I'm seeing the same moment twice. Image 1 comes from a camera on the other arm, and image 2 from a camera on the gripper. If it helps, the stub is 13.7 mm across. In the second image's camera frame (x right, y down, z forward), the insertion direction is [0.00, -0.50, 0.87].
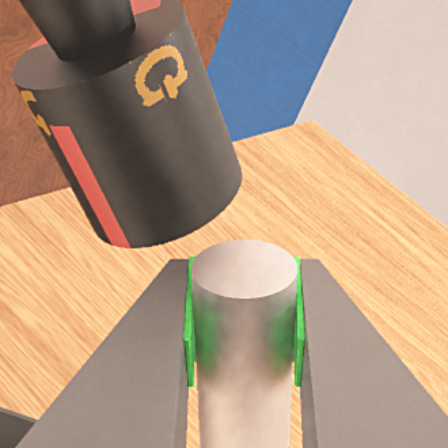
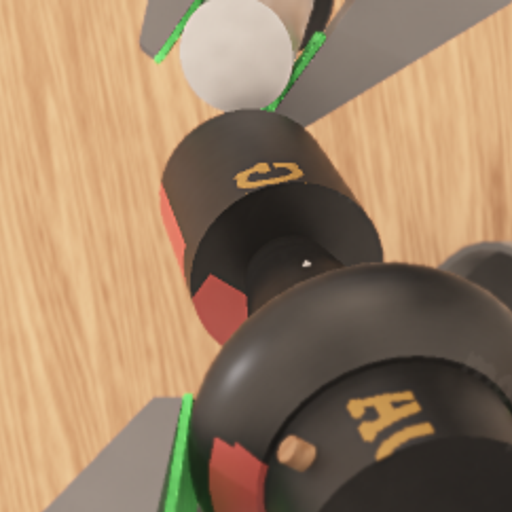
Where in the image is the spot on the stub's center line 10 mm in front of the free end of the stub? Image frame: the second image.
[227, 71]
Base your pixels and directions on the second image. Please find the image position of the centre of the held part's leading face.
[247, 195]
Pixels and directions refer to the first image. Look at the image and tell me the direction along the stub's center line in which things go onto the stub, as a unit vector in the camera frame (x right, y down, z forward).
[0.00, 0.79, 0.61]
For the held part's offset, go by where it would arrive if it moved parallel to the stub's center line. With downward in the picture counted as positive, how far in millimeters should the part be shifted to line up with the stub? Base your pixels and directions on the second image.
-16.1 mm
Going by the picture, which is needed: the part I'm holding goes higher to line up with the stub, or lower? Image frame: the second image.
higher
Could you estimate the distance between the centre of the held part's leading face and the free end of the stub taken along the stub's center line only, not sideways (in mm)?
3.4
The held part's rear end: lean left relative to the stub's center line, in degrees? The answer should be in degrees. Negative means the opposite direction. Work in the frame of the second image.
-16
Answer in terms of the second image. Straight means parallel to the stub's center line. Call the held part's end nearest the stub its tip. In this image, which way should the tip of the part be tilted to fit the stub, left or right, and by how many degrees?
Right, 16 degrees
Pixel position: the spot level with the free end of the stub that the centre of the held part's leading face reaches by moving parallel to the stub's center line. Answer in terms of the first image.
[168, 219]
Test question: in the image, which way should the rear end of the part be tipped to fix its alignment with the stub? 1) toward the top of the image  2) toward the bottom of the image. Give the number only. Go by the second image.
1
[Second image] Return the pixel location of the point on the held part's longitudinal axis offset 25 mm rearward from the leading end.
[292, 283]
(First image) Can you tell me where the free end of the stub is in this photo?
[244, 267]
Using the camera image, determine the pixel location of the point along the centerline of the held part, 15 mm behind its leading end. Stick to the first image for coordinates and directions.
[124, 102]
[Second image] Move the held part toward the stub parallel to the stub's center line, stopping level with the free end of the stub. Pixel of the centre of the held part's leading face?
[249, 188]
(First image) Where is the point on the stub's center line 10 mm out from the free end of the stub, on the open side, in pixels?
[244, 198]
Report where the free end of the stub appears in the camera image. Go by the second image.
[236, 55]
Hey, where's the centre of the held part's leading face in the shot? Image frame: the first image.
[167, 198]
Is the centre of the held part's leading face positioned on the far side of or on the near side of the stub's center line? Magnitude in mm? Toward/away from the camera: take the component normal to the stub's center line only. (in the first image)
12.7 mm to the far side
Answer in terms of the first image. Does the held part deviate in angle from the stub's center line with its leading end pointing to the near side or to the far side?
far side
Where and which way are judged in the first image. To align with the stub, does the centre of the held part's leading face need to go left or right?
right
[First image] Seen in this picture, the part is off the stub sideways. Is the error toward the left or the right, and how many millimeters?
Toward the left, 9.9 mm
